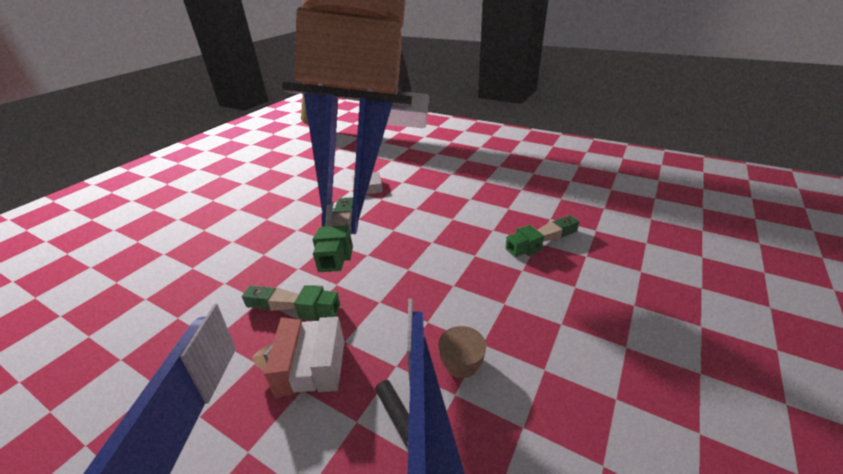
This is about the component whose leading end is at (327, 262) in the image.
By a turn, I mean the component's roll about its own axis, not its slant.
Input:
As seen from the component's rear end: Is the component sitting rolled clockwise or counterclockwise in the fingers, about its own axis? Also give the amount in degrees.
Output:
11.2° clockwise
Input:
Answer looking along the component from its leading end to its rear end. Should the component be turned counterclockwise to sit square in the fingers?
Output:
No
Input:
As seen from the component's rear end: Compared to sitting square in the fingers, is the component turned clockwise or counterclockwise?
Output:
Clockwise
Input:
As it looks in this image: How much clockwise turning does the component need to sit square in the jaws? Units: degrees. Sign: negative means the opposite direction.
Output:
11.2
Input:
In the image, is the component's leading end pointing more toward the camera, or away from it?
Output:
Toward
